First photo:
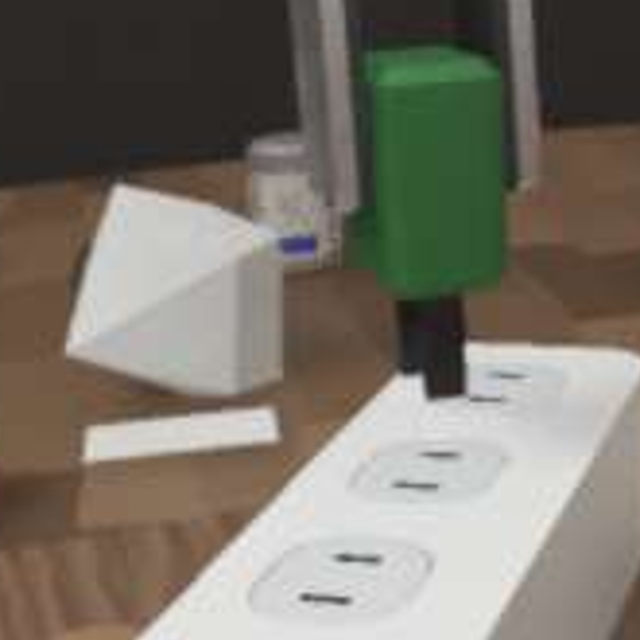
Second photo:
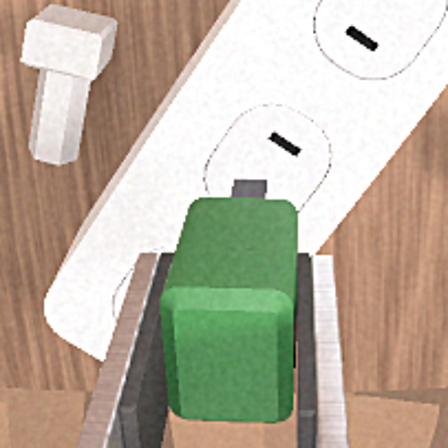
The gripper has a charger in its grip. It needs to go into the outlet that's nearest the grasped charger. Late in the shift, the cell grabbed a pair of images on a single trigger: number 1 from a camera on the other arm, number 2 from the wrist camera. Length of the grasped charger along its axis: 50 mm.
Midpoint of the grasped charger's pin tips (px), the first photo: [433, 386]
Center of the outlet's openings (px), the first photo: [429, 470]
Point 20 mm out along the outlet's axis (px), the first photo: [421, 342]
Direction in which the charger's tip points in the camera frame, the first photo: [0.06, 0.92, 0.39]
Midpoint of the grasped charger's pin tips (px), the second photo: [251, 212]
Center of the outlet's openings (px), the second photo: [267, 168]
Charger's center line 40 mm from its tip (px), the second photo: [232, 330]
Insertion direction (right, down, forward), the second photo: [0.01, -0.29, 0.96]
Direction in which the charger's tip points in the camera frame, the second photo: [0.03, -0.30, 0.95]
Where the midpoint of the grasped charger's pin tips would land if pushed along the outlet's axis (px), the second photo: [254, 186]
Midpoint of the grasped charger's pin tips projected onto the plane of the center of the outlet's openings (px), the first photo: [437, 458]

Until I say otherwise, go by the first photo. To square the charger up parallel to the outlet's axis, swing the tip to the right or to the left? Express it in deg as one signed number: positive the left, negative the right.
-1

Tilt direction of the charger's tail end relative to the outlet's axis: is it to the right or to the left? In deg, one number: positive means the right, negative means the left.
1

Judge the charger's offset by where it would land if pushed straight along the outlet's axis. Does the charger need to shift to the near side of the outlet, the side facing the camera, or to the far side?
near

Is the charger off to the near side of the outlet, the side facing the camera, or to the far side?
far

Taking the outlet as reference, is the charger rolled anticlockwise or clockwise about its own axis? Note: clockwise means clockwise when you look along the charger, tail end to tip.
Anticlockwise

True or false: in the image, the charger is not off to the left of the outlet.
True

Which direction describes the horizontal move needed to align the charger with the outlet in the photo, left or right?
Left

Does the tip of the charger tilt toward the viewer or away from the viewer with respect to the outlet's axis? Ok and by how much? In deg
Toward, 1°

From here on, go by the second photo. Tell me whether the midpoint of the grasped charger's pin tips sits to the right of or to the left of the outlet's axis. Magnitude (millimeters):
Left, 2.1 mm

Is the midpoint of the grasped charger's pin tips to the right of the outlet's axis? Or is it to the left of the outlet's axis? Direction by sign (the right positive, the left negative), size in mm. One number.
-2.1

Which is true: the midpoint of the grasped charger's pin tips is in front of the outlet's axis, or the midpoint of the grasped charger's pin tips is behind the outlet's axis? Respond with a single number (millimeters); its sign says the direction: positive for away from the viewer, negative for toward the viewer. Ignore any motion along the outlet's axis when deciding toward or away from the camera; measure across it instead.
4.4

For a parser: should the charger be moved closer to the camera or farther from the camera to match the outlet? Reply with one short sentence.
It should be moved closer to the camera.
